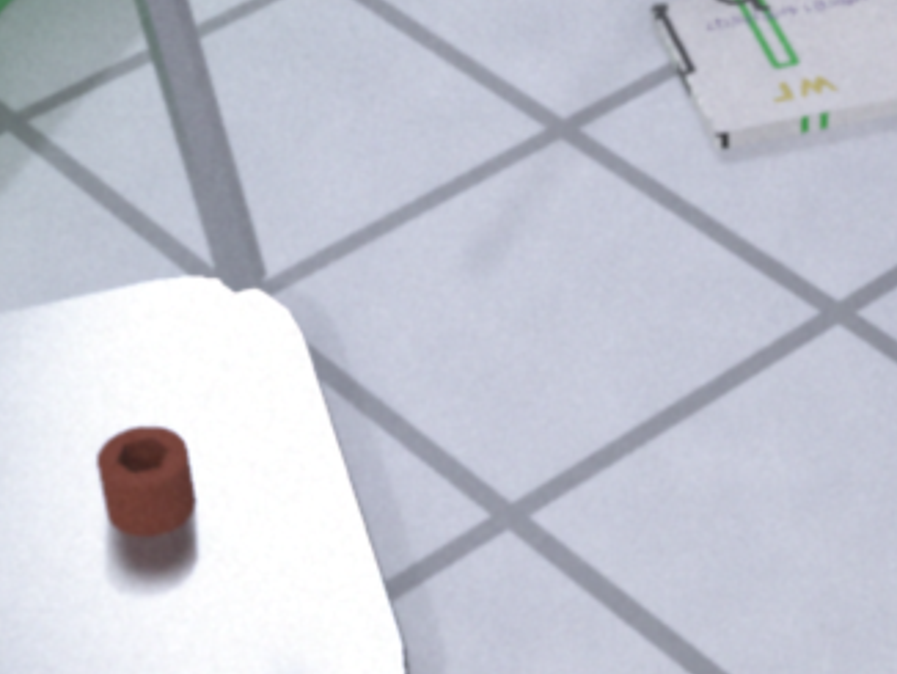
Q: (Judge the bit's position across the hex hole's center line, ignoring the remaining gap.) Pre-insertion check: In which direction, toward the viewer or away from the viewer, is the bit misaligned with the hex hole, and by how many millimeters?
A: Away from the viewer, 1.0 mm

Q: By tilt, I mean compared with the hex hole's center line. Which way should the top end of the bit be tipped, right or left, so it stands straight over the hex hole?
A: It should be tipped right.

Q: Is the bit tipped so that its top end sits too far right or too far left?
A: left

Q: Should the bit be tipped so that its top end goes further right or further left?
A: right

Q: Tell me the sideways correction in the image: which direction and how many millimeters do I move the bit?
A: Left, 10.6 mm

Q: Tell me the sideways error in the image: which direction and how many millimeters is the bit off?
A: Right, 10.6 mm
